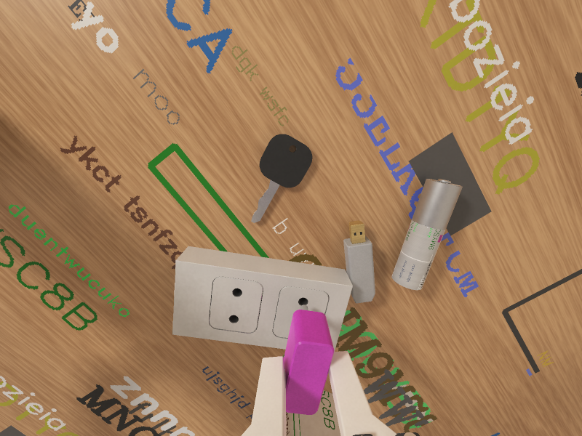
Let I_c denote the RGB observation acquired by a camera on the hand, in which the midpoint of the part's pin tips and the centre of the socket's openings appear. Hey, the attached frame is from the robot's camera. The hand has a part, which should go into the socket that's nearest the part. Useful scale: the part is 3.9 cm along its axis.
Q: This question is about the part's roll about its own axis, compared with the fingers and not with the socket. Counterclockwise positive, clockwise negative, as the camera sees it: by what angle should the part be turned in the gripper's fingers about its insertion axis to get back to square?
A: 15°
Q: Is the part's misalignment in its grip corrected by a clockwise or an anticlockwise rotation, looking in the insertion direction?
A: Anticlockwise
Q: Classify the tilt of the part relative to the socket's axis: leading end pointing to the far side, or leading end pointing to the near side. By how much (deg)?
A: 0°
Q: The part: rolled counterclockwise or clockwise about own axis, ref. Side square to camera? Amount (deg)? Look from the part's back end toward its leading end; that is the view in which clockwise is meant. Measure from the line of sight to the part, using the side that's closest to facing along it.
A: 15° clockwise
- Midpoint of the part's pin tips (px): (300, 320)
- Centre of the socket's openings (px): (300, 315)
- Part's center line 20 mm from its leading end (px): (303, 347)
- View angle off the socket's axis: 38°
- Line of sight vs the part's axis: 39°
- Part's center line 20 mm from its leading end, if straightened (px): (303, 347)
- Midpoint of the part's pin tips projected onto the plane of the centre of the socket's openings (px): (300, 314)
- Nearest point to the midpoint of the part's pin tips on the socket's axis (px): (300, 321)
